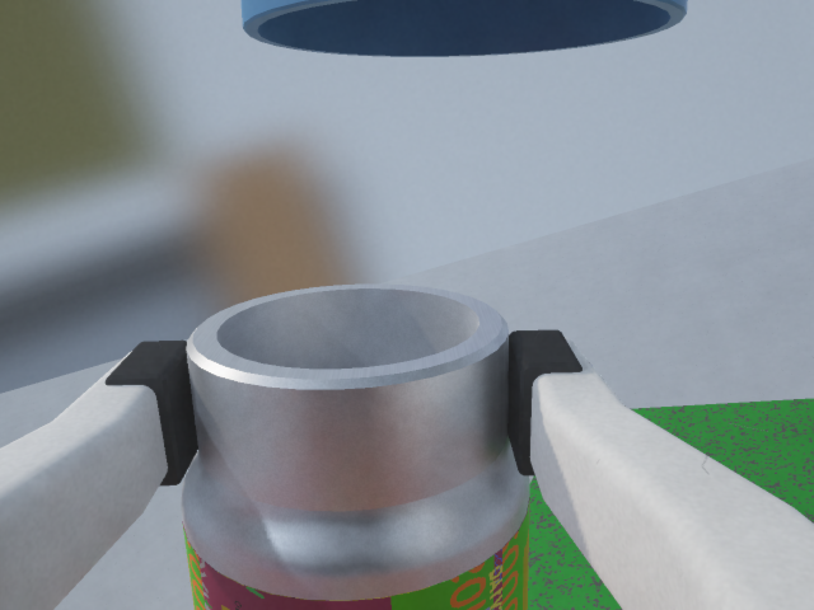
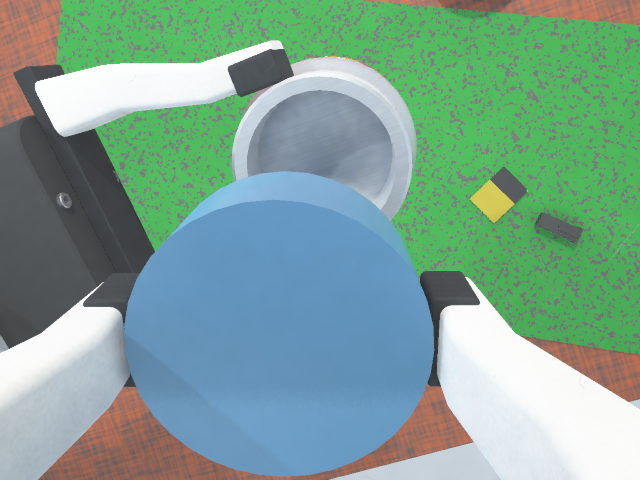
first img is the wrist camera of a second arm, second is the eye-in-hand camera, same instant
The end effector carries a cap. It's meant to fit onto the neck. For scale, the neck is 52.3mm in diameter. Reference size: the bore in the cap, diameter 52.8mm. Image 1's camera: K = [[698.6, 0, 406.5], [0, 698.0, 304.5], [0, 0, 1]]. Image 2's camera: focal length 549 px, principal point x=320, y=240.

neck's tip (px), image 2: x=320, y=167

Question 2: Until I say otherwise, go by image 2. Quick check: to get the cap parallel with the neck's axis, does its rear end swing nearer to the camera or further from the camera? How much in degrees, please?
further, 1 deg

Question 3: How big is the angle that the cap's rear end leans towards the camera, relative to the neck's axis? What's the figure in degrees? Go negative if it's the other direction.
1
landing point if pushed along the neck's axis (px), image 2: x=306, y=235
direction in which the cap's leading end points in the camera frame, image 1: [0.02, 0.97, 0.23]
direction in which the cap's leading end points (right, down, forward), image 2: [0.02, -0.31, 0.95]

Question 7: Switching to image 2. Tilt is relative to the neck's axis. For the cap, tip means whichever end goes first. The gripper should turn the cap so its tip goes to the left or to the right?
So the tip goes to the right.

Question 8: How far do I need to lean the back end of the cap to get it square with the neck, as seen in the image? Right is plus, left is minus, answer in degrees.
-3°
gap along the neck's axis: 43.3 mm
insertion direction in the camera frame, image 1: [0.03, 0.96, 0.28]
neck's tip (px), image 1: x=349, y=321
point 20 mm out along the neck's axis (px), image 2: x=315, y=182
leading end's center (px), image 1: x=459, y=32
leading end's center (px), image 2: x=288, y=294
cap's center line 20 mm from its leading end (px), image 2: x=281, y=337
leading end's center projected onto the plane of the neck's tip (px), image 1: x=461, y=340

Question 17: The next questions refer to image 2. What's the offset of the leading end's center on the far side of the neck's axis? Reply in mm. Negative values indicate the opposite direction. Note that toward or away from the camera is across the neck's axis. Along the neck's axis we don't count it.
20.8

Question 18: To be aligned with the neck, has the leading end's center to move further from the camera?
no

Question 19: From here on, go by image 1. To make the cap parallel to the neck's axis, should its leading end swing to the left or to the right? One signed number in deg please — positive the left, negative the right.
-1
